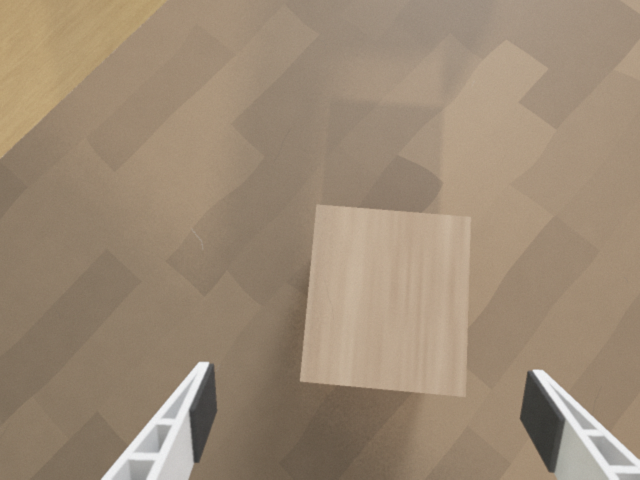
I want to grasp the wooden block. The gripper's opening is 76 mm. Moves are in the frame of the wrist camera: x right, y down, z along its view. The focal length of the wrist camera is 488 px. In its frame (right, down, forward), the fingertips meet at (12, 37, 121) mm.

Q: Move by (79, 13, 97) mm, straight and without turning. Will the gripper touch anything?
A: Yes.
